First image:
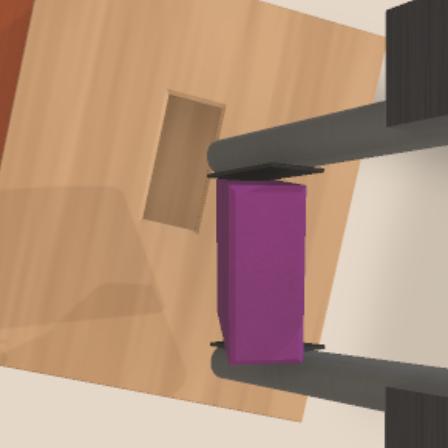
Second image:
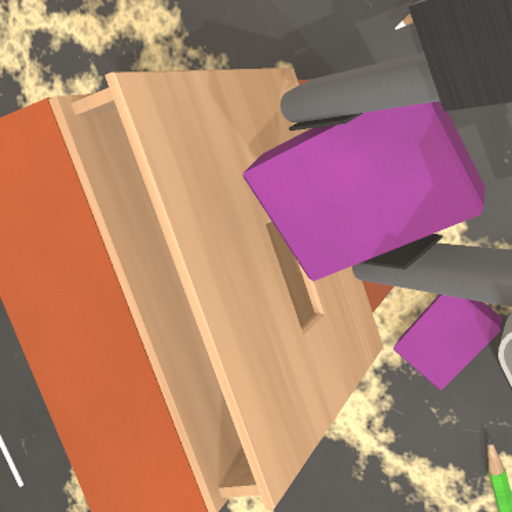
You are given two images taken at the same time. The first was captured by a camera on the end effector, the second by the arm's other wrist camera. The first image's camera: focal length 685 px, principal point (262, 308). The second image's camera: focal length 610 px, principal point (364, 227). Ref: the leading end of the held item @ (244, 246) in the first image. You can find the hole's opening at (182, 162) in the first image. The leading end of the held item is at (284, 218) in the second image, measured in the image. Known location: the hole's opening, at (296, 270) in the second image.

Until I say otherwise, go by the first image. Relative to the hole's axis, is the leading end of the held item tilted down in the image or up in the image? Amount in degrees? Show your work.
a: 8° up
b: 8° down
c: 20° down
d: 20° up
Leading end at (244, 246)
50 mm back along its center line: (267, 277)
If it were straight, that would be at (278, 240)
The difference has a component of 37.2 px down in the image
At about 5.34 px/mm, that's 37.2 / 5.34 = 7.0 mm
Its rear end leans asin(7.0 / 50) = 8° that way, so its leading end points up in the image
Answer: a
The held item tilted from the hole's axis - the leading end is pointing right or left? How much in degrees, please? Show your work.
Leading end at (244, 246)
50 mm back along its center line: (267, 277)
If it were straight, that would be at (278, 240)
The difference has a component of 10.6 px left
At about 5.25 px/mm, that's 10.6 / 5.25 = 2.0 mm
Its rear end leans asin(2.0 / 50) = 2° that way, so its leading end points right
Answer: 2° right
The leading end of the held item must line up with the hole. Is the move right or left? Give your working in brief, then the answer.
Leading end at (244, 246), hole at (182, 162)
Gap along the axis ≈ 12.9 mm
Pushed straight in, it lands at (238, 247)
Its miss has a component of 55.5 px right
Scale that way ≈ 3.64 px/mm
Offset = 55.5 / 3.64 = 15.2 mm
Answer: left
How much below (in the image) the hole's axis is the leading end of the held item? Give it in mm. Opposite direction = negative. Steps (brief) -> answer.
Leading end at (244, 246), hole at (182, 162)
Gap along the axis ≈ 12.9 mm
Pushed straight in, it lands at (238, 247)
Its miss has a component of 83.7 px down in the image
Scale that way ≈ 3.67 px/mm
Offset = 83.7 / 3.67 = 22.8 mm
Answer: 22.8
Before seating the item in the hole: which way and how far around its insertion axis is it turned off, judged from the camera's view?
counterclockwise 13°
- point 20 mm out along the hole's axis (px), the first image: (185, 150)
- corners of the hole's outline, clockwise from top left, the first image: (169, 93), (222, 107), (195, 230), (142, 218)
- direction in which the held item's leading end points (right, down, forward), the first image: [-0.11, -0.21, 0.97]
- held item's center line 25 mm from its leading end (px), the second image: (363, 182)
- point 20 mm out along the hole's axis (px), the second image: (353, 257)
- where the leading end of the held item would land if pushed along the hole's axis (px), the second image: (244, 229)
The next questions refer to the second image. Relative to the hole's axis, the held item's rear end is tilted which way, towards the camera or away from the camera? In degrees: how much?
1° towards
